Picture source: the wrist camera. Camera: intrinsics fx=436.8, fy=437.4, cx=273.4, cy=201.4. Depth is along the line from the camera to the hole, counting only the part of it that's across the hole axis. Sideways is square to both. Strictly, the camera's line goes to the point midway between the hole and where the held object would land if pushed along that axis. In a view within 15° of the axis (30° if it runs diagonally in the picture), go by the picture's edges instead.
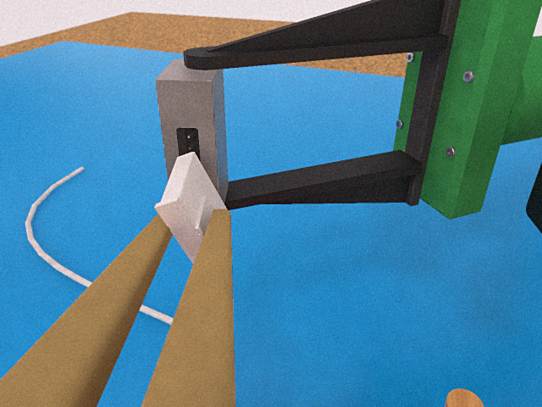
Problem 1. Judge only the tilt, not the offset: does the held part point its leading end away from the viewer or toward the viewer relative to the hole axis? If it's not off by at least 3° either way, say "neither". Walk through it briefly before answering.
Leading end at (204, 186)
20 mm back along its center line: (195, 221)
If it were straight, that would be at (194, 217)
The difference has a component of 4.0 px away from the viewer
At about 2.65 px/mm, that's 4.0 / 2.65 = 1.5 mm
Its tail end leans asin(1.5 / 20) = 4° that way, so its leading end points toward the viewer
Answer: Toward

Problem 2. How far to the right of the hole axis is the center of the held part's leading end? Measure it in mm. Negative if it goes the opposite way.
6.8

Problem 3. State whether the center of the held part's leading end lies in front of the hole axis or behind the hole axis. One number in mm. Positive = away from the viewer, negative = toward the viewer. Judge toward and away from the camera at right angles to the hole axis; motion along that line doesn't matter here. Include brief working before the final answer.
Leading end at (204, 186), hole at (190, 166)
Gap along the axis ≈ 2.9 mm
Pushed straight in, it lands at (205, 182)
Its miss has a component of 9.7 px away from the viewer
Scale that way ≈ 2.48 px/mm
Offset = 9.7 / 2.48 = 3.9 mm
Answer: 3.9

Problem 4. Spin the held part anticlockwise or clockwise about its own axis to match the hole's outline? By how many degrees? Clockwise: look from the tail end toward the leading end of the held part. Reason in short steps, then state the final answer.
Across its leading end, its midline runs from (195, 189) to (213, 183)
Matched to the hole, that would run from (194, 186) to (213, 186)
So it's rolled about 22° anticlockwise
Answer: Clockwise, 22°

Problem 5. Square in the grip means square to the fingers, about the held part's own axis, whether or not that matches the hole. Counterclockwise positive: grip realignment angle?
-22°

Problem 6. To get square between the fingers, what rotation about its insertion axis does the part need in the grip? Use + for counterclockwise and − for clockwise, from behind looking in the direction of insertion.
-22°

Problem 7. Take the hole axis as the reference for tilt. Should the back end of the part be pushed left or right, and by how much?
Left, 2°

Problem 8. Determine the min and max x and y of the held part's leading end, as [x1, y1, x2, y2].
[176, 150, 230, 218]

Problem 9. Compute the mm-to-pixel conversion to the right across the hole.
2.9

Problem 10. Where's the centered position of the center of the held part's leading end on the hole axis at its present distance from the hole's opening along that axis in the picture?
(189, 170)
